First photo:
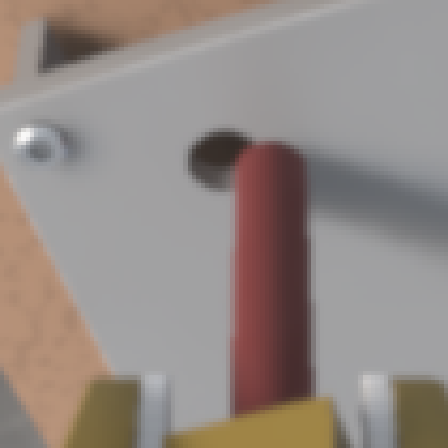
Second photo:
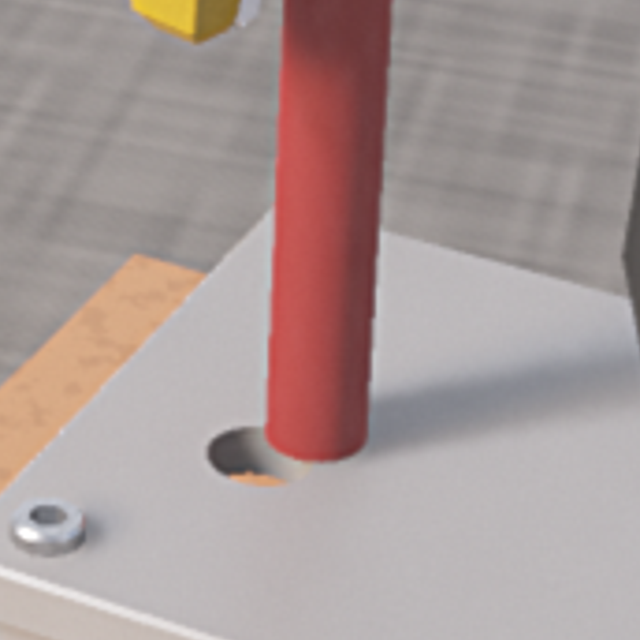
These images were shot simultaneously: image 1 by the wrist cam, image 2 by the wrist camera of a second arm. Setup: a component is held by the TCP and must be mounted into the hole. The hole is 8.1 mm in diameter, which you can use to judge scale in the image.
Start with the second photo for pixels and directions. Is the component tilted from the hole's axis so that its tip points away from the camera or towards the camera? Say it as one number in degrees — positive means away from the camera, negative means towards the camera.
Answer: 1

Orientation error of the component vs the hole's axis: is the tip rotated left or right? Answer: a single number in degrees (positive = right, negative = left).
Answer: 2

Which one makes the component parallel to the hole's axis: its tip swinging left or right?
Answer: left

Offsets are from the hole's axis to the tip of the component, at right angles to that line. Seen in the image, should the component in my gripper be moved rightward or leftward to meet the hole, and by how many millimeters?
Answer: Leftward, 4.0 mm

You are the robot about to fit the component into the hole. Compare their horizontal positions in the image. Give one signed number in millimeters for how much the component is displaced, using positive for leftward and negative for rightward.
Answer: -4.0 mm

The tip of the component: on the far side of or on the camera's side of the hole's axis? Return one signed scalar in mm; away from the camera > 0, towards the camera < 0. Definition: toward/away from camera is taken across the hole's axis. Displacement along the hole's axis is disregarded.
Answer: 3.2

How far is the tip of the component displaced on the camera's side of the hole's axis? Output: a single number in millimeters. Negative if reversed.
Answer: -3.2

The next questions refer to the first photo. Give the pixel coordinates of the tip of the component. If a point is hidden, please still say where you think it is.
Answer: [271, 170]

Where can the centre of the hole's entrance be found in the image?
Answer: [224, 161]

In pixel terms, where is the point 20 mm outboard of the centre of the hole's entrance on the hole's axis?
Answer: [227, 281]

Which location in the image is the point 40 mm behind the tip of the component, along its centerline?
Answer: [273, 427]

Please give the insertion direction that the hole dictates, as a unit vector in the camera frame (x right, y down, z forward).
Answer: [-0.03, -0.72, 0.69]

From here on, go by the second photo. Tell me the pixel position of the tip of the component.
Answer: [316, 434]

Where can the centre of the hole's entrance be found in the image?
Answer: [259, 456]

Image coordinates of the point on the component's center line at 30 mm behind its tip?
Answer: [334, 75]

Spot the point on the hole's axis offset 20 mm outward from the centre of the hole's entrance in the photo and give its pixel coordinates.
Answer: [282, 219]

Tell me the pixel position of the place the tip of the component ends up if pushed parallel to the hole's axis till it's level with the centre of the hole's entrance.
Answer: [315, 438]

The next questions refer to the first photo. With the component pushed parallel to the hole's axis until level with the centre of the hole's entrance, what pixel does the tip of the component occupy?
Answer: [271, 169]
